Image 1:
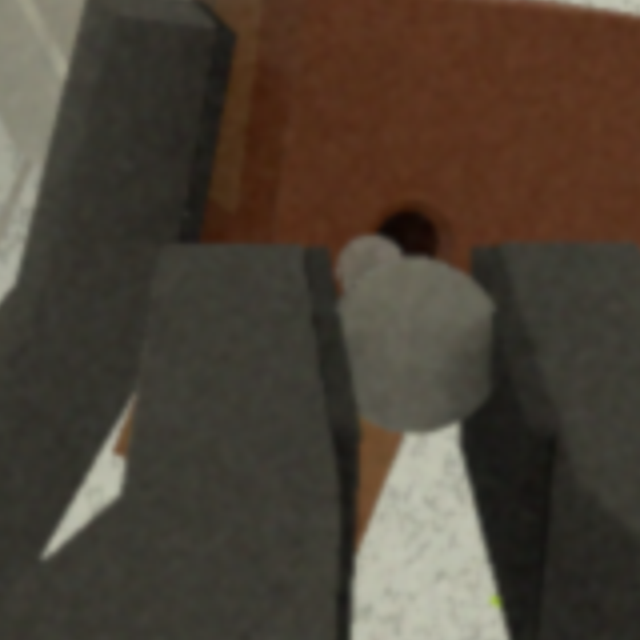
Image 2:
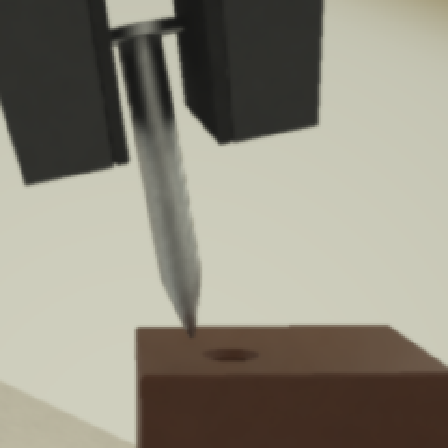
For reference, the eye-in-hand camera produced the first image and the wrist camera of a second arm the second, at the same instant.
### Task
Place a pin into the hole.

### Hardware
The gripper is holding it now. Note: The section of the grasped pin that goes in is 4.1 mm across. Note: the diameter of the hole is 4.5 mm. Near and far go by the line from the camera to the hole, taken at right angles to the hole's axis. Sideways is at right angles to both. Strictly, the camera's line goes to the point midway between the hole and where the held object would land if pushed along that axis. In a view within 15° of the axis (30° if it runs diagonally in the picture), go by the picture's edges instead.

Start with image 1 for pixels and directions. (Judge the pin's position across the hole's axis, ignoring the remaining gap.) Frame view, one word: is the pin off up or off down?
down
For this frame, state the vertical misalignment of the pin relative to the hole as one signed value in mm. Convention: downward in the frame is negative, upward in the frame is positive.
-2.0 mm
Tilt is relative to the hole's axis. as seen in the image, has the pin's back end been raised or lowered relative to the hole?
it's been lowered.
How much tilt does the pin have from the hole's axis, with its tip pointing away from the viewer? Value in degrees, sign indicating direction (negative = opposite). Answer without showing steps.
9
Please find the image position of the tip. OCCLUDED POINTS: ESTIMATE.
(360, 250)
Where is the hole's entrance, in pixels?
(410, 244)
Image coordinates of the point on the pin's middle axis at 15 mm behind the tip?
(386, 296)
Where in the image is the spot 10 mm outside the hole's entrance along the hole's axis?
(459, 272)
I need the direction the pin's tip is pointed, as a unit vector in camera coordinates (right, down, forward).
[0.00, -0.16, 0.99]
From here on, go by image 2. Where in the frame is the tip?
(191, 337)
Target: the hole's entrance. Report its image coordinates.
(230, 354)
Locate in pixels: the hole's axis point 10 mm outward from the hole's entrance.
(232, 253)
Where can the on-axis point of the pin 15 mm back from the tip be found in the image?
(164, 183)
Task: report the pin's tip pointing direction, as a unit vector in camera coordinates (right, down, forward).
[0.19, 0.92, 0.33]
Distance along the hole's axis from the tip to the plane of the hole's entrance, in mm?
1.9 mm
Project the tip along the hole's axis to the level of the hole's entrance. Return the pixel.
(191, 356)
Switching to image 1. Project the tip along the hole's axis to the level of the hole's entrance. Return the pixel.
(352, 245)
